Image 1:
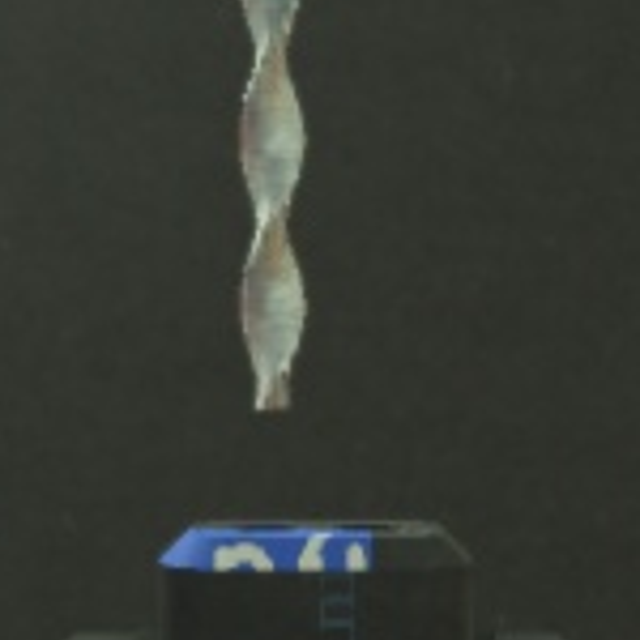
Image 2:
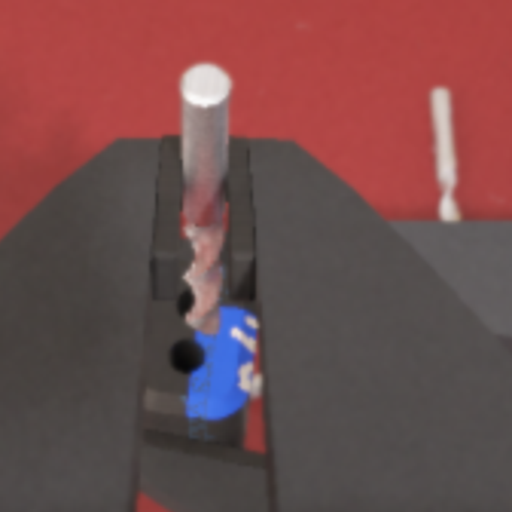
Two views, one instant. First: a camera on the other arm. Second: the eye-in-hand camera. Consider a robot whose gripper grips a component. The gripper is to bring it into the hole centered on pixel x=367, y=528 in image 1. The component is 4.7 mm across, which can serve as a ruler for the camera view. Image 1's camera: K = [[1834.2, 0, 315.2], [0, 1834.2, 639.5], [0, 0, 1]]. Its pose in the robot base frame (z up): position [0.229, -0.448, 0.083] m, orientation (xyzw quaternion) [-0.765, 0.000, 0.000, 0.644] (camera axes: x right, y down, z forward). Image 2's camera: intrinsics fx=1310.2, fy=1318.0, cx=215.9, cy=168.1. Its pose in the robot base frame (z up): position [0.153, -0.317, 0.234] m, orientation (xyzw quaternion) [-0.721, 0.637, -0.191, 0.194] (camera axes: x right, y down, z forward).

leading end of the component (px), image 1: (272, 407)
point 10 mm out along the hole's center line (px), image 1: (367, 395)
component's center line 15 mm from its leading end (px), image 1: (272, 200)
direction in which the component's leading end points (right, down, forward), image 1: [0.00, 0.99, 0.15]
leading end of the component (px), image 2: (203, 324)
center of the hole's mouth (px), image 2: (194, 304)
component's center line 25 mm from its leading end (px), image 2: (203, 232)
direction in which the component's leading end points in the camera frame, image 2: [-0.01, 0.52, 0.85]
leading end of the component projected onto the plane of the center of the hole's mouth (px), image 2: (202, 353)
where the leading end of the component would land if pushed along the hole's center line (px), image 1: (273, 530)

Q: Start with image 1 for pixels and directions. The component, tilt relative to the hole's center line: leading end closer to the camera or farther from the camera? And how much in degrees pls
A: 0.0°

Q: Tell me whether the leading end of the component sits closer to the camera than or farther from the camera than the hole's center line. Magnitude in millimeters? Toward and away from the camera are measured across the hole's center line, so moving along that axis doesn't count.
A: 2 mm closer

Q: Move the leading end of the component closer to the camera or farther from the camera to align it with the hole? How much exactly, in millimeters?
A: 2 mm farther
